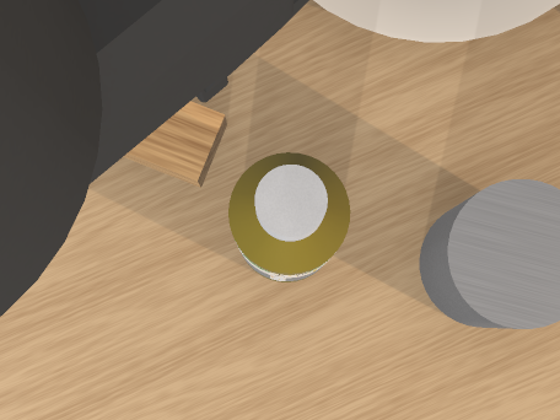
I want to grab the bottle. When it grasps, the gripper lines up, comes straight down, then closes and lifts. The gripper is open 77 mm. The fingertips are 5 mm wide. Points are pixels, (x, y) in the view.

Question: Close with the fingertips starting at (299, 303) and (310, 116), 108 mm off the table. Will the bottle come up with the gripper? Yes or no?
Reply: Yes
